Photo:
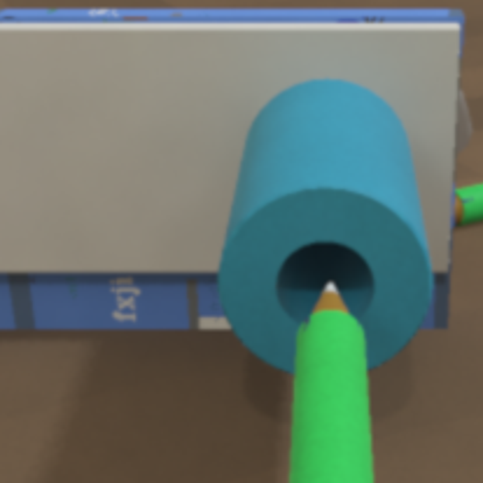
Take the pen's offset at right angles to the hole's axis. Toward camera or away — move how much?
0.6 mm away from the camera.

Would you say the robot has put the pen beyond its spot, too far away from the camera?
No

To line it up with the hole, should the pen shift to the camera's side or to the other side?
the other side
